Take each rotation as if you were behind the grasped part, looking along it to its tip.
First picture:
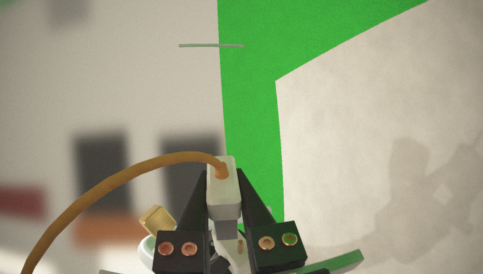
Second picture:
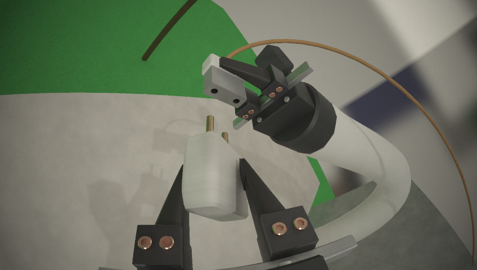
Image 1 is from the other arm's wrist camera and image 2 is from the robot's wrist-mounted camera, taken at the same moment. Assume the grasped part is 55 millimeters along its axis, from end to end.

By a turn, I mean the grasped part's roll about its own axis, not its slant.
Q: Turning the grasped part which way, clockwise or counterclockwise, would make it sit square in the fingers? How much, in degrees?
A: clockwise, 27°

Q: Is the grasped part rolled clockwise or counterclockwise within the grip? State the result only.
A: counterclockwise
